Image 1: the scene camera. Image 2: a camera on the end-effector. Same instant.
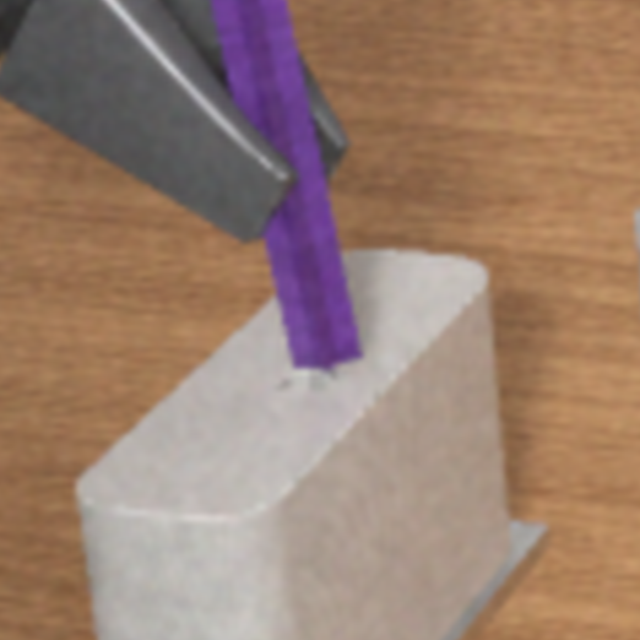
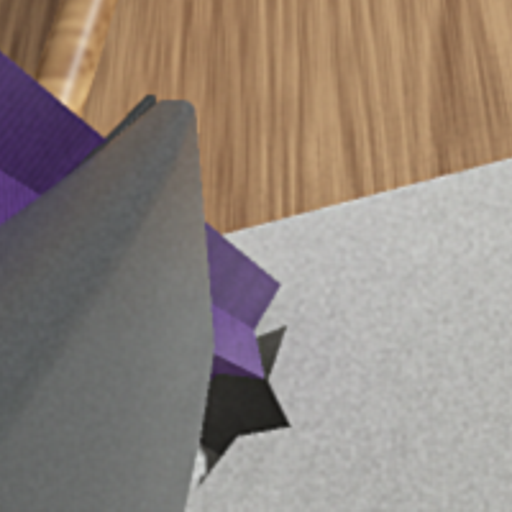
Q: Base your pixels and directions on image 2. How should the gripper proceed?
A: Swing the held insert's rear end 2° left and 6° up in the image, pivoting on its tip. Twist it 15° counterclockwise, as seen from its rear end. Shift the held insert 3.8 mm down in the image. Then guide it straight in.
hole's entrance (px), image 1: (311, 376)
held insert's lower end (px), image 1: (329, 360)
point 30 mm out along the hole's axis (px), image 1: (293, 206)
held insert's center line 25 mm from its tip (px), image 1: (298, 217)
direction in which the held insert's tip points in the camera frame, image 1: [0.12, 0.94, 0.33]
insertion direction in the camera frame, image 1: [0.01, 0.94, 0.34]
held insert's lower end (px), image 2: (216, 331)
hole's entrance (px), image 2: (223, 393)
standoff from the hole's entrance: 3.6 mm
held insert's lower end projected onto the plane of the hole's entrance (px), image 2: (229, 342)
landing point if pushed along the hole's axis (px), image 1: (331, 380)
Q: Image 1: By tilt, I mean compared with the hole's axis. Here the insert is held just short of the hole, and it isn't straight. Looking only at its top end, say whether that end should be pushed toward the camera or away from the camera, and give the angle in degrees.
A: Toward the camera, 3°
